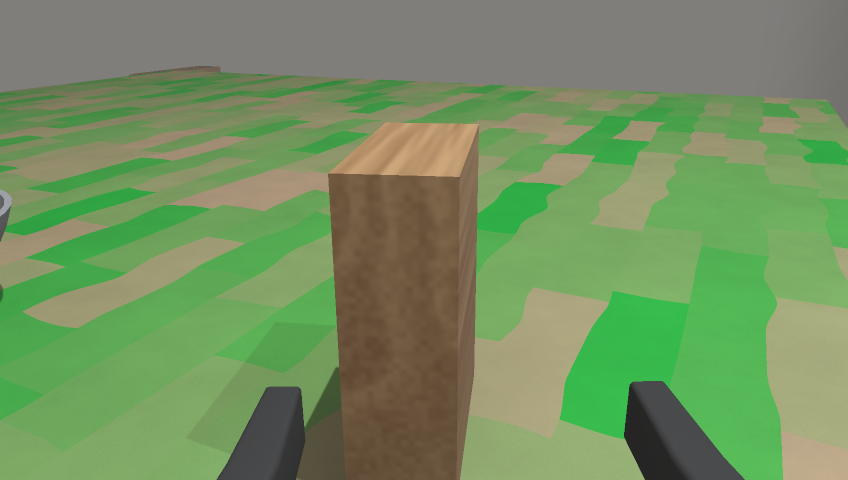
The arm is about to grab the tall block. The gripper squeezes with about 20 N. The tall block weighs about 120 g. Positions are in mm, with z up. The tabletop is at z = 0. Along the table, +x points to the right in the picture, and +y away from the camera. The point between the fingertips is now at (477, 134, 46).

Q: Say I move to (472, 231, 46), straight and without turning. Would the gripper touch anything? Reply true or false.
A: false

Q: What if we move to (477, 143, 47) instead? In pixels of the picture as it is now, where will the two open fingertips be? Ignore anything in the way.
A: (309, 389) and (616, 385)

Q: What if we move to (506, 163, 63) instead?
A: (436, 292) and (717, 288)
